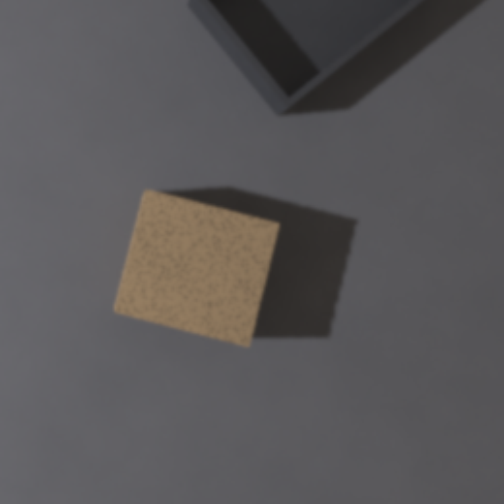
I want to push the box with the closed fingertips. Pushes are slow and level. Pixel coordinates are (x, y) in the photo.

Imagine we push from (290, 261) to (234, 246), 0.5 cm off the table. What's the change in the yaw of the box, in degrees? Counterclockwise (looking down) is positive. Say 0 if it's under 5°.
24
